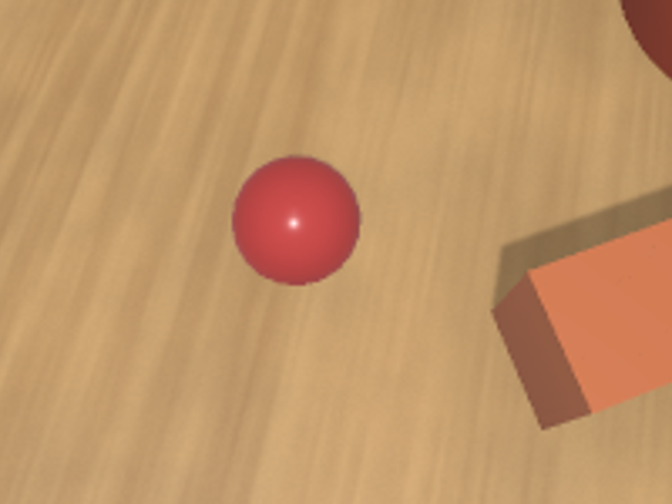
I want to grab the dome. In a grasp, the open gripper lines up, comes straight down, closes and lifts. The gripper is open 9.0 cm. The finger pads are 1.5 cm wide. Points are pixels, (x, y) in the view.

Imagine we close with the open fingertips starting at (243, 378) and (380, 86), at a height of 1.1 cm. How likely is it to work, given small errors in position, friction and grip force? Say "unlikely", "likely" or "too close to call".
too close to call
